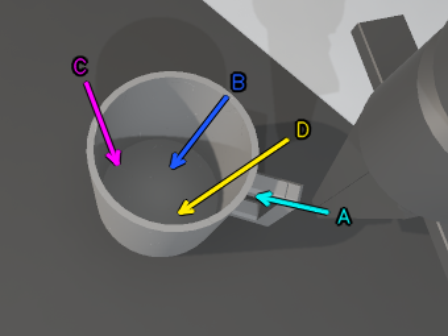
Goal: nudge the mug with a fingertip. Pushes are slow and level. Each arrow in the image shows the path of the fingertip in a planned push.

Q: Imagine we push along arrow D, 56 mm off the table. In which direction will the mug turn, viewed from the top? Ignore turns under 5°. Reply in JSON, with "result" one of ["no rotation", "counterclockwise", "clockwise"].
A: {"result": "clockwise"}
